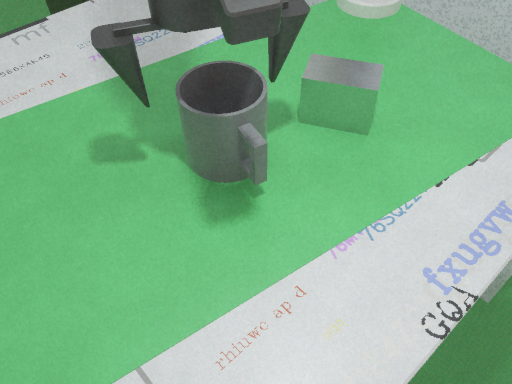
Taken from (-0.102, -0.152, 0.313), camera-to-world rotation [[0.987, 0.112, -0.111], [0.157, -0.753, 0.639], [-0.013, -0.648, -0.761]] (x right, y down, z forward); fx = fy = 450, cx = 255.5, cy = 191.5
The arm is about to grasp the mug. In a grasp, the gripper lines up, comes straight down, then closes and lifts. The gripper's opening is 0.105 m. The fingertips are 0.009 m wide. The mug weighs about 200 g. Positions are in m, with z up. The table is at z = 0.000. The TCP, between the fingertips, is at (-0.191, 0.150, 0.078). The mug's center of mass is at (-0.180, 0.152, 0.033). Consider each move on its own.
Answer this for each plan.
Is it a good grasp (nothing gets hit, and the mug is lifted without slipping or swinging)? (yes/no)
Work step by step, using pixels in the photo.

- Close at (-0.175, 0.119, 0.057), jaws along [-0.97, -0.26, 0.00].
Open fingertips: (160, 142) and (286, 132)
Their height above the table: 0.057 m
Way in: clear.
The fingers overlap it by 0.023 m from their tips.
Width at the pads: 0.035 m
Once gripped, the pads press on it head-on.
Weight: about 200 g
Center of mass: (227, 131), 0.032 m horizontally from the middle of where it's gripped
The pads can hold that.
Answer: yes

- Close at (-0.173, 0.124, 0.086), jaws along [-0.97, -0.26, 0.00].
Open fingertips: (159, 110) and (291, 100)
Their height above the table: 0.086 m
Way in: clear.
Between the pads: nothing. They close 0.006 m short of it.
Answer: no

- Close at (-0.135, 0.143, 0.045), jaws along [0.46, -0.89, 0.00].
Open fingertips: (256, 97) and (298, 174)
Their height above the table: 0.045 m
Way in: a finger hits the mug at (251, 66).
Answer: no

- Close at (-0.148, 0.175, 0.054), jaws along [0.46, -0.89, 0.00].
Open fingertips: (247, 68) and (286, 137)
Their height above the table: 0.054 m
Way in: clear.
The fingers overlap it by 0.025 m from their tips.
They meet a corner or a slope.
That's too steep for friction to hold.
Answer: no

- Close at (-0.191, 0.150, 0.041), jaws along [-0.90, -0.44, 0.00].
Open fingertips: (157, 137) and (269, 113)
Their height above the table: 0.041 m
Way in: clear.
The fingers overlap it by 0.039 m from their tips.
Width at the pads: 0.077 m
Once gripped, the pads press on it head-on.
Weight: about 200 g
Center of mass: (227, 131), 0.005 m horizontally from the middle of where it's gripped
The pads can hold that.
Answer: yes

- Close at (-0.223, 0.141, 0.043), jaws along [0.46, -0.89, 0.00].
Open fingertips: (166, 93) and (191, 166)
Their height above the table: 0.043 m
Way in: clear.
The fingers overlap it by 0.036 m from their tips.
They meet a corner or a slope.
That's too steep for friction to hold.
Answer: no

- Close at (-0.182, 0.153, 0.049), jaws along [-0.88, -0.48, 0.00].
Open fingertips: (168, 130) and (279, 104)
Their height above the table: 0.049 m
Way in: clear.
The fingers overlap it by 0.030 m from their tips.
Width at the pads: 0.078 m
Once gripped, the pads press on it head-on.
Weight: about 200 g
Center of mass: (227, 131), 0.005 m horizontally from the middle of where it's gripped
The pads can hold that.
Answer: yes

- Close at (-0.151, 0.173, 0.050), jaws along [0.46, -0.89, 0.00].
Open fingertips: (245, 73) and (283, 142)
Their height above the table: 0.050 m
Way in: clear.
The fingers overlap it by 0.029 m from their tips.
They meet a corner or a slope.
That's too steep for friction to hold.
Answer: no
